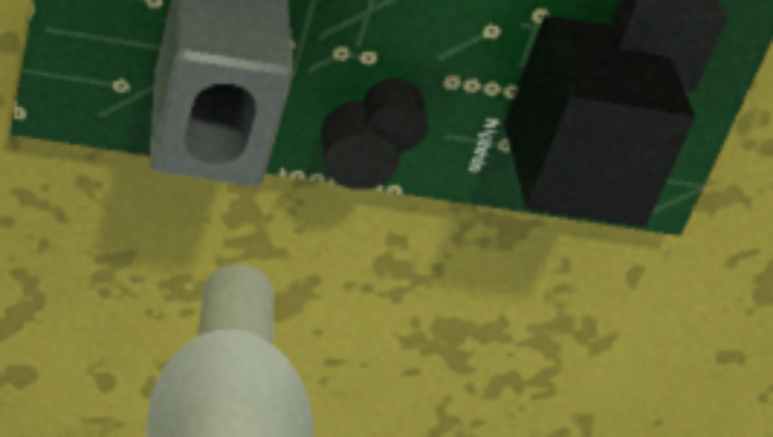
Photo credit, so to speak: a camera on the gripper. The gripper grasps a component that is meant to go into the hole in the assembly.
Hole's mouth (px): (220, 124)
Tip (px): (238, 310)
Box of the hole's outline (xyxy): [184, 83, 256, 164]
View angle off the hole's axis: 41.6°
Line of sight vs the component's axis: 41.2°
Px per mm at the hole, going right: 14.9
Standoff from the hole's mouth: 17.1 mm

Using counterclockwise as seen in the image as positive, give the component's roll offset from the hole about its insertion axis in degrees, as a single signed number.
10.7

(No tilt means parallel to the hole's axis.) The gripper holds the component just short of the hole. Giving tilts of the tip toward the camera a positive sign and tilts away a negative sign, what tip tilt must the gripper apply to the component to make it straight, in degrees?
+7.0°

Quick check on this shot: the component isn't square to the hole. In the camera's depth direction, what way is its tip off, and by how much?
Away from the camera, 7.0°

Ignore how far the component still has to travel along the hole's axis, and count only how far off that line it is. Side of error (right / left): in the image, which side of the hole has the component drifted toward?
Right

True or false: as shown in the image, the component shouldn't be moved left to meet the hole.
False

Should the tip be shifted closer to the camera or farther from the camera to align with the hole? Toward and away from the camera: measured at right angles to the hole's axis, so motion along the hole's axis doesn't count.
Farther

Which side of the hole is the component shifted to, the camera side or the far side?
The camera side, 1.5 mm.

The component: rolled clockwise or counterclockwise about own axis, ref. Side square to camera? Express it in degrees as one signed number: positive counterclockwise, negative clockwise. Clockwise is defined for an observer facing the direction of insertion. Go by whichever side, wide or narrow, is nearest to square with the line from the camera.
+1.9

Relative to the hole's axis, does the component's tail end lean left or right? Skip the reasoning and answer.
Left
